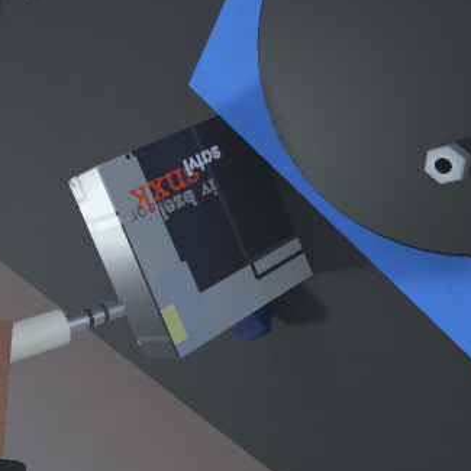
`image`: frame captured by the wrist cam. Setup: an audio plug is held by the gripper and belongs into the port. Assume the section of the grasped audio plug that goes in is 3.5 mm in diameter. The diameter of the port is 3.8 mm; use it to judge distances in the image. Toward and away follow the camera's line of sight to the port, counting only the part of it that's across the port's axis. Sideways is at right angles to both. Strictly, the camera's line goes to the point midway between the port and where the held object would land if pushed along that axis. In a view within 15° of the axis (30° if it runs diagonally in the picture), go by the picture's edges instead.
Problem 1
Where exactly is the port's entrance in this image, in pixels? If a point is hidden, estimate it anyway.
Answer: x=443, y=165

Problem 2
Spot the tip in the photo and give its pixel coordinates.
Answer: x=122, y=307

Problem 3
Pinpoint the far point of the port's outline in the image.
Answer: x=436, y=169

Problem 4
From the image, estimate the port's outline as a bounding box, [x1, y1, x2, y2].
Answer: [434, 157, 452, 173]

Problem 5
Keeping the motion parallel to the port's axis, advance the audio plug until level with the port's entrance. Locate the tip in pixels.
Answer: x=363, y=172

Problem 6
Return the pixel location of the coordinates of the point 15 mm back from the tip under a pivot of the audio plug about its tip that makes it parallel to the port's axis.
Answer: x=62, y=340

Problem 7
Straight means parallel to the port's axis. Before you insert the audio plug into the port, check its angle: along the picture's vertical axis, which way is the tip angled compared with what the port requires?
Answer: Down

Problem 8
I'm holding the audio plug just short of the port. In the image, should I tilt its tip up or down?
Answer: Up

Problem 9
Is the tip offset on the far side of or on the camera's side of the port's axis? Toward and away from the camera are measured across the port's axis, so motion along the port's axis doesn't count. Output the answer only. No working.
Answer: Far side

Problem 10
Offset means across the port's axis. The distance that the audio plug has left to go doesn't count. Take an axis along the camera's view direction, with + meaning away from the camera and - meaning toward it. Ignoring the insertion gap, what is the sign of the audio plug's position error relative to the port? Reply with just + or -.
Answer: +
